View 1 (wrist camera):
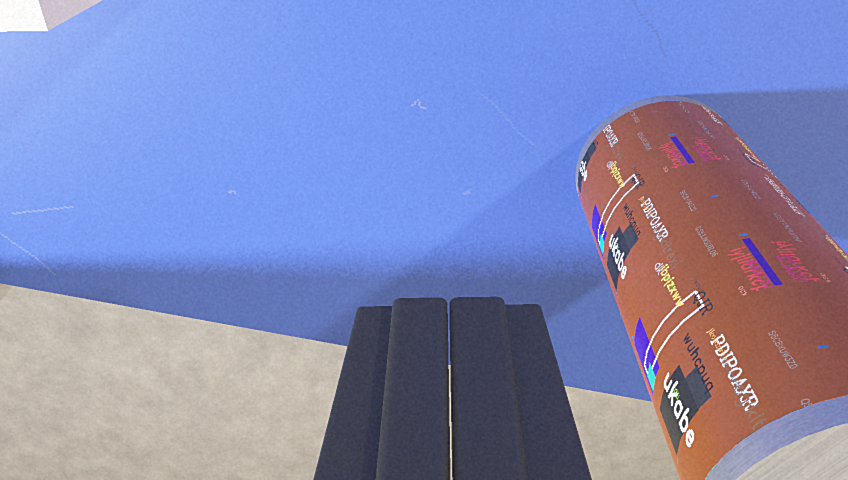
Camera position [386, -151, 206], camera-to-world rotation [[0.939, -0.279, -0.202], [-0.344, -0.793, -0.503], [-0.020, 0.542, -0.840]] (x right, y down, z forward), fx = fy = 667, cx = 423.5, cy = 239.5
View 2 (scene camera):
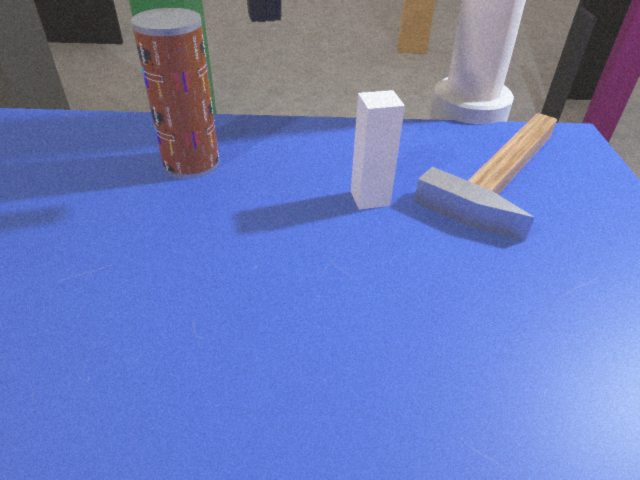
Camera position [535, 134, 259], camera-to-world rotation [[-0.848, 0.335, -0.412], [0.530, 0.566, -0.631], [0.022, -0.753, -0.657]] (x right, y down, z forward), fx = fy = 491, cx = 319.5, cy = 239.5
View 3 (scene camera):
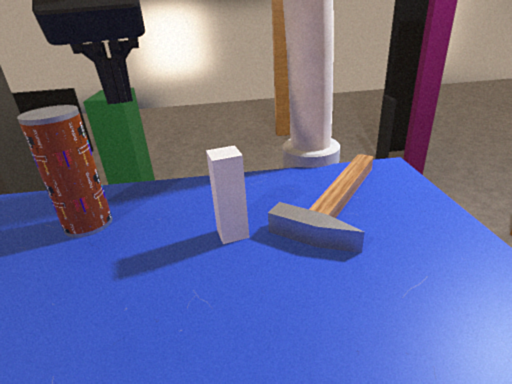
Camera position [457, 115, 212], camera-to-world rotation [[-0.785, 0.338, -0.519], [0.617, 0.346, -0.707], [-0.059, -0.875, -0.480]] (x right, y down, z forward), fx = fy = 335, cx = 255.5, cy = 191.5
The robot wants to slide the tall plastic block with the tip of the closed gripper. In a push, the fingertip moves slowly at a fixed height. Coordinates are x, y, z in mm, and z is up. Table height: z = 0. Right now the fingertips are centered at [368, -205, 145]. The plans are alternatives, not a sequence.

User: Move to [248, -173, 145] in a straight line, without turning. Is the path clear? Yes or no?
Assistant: Yes

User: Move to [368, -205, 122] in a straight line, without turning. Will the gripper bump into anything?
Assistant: No

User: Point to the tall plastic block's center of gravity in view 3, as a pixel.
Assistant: [228, 196]
